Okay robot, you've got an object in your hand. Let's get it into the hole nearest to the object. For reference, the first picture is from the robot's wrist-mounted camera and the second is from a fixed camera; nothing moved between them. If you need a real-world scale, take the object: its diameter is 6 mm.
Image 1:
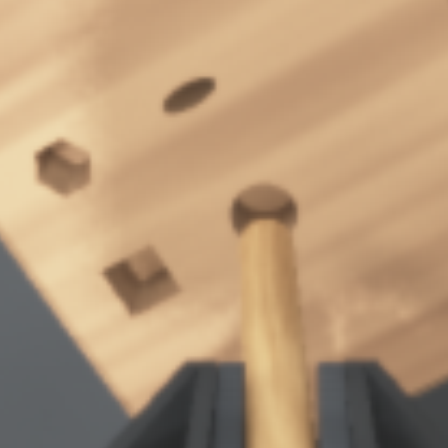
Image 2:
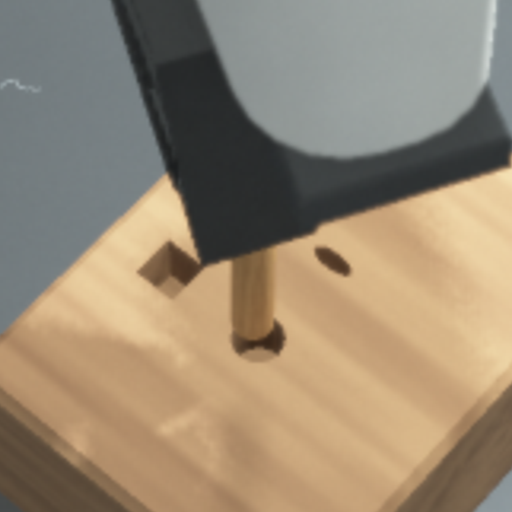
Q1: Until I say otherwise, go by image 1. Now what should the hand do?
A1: Swing the object's back end 2° to the left, pivoting on its tip. Shift the object 0.9 mm toward the viewer. Then push it straight in.
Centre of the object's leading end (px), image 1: (266, 244)
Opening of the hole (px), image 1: (264, 214)
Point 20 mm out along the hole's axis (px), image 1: (262, 287)
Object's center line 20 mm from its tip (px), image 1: (271, 322)
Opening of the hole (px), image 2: (258, 338)
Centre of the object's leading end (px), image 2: (252, 320)
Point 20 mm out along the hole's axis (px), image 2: (257, 270)
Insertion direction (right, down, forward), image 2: [-0.02, 0.57, 0.82]
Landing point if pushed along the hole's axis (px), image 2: (253, 341)
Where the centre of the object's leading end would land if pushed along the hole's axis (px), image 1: (267, 222)
